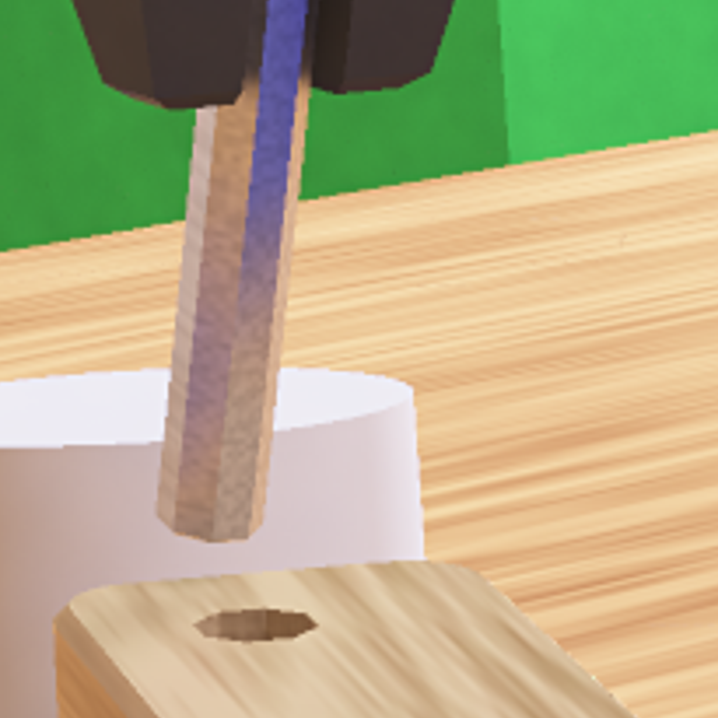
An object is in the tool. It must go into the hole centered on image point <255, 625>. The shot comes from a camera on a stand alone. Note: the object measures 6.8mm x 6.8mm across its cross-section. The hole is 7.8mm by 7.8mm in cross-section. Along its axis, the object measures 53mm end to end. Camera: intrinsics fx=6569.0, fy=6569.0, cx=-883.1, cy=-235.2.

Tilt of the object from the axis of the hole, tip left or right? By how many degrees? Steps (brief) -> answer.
Tip at [208, 523]
30 mm back along its center line: [251, 113]
If it were straight, that would be at [188, 95]
The difference has a component of 62.6 px right
At about 14.95 px/mm, that's 62.6 / 14.95 = 4.2 mm
Its rear end leans asin(4.2 / 30) = 8° that way, so its tip points left
So: left, 8°

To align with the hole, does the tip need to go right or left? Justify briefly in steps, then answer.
Tip at [208, 523], hole at [255, 625]
Gap along the axis ≈ 3.5 mm
Pushed straight in, it lands at [211, 573]
Its miss has a component of 42.3 px left
Scale that way ≈ 14.95 px/mm
Offset = 42.3 / 14.95 = 2.8 mm
So: right

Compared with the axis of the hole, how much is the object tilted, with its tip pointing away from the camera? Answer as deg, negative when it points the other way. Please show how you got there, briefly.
If it were straight, the object would be seen about 75° from end-on
It's seen about 67° from end-on
Its rear end leans 75 - 67 = 8° closer to the camera, so its tip points farther from the camera
So: 8

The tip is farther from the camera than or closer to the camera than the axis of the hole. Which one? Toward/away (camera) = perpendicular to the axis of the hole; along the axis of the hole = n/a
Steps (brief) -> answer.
Tip at [208, 523], hole at [255, 625]
Gap along the axis ≈ 3.5 mm
Pushed straight in, it lands at [211, 573]
Its miss has a component of 52.5 px farther from the camera
Scale that way ≈ 3.92 px/mm
Offset = 52.5 / 3.92 = 13.4 mm
So: farther

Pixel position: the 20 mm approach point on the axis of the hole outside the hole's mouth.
[242, 332]

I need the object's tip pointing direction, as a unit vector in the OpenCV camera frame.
[-0.05, 0.96, 0.29]

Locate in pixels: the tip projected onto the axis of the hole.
[253, 573]

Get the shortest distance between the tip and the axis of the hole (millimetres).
13.7 mm

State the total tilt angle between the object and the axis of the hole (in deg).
11°
